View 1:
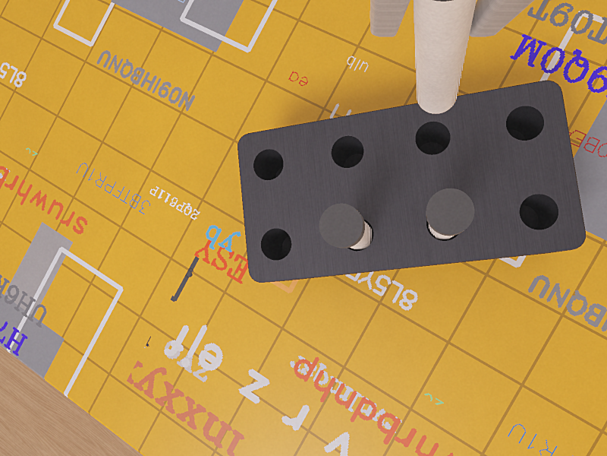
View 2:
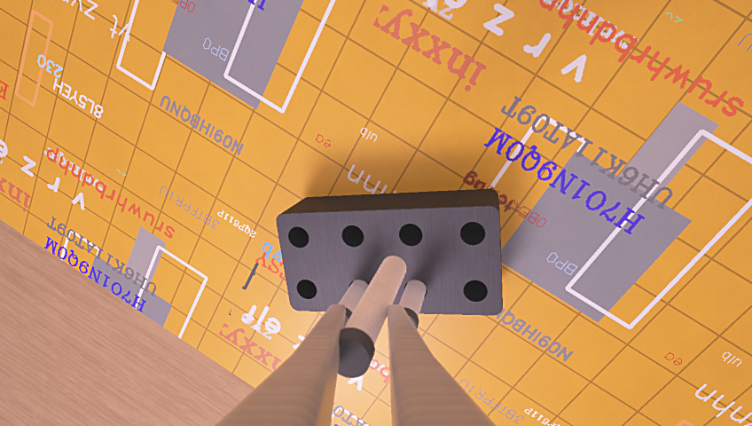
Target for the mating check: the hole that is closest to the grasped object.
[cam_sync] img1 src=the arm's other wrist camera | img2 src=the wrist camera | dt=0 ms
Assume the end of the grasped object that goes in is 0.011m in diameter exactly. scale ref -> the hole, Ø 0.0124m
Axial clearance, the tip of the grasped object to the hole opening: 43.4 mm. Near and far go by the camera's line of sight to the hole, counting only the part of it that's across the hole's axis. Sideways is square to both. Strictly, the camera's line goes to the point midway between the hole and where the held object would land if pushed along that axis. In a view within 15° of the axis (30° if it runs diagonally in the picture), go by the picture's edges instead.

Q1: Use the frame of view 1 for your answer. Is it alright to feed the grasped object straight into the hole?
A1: Yes. It's lined up and straight, so push it straight in.
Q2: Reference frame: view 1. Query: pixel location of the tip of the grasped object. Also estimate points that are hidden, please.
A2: (436, 95)
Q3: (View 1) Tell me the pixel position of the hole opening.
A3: (432, 138)
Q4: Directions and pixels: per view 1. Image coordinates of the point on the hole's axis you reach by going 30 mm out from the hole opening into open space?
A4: (434, 112)
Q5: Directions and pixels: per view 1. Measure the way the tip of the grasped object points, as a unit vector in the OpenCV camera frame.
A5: [0.23, 0.08, 0.97]
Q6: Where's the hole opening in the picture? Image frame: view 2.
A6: (410, 234)
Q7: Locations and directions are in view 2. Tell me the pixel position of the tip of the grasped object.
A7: (394, 266)
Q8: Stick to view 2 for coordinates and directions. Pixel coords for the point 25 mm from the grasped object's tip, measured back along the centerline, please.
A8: (381, 292)
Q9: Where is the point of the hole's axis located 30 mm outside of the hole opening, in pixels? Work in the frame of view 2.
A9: (399, 256)
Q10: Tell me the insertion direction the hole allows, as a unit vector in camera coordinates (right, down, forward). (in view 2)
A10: [0.23, -0.28, 0.93]
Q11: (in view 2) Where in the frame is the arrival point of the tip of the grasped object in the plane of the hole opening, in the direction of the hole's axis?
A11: (411, 234)
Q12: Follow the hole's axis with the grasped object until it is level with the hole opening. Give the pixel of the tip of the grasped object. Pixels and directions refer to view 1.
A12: (433, 136)
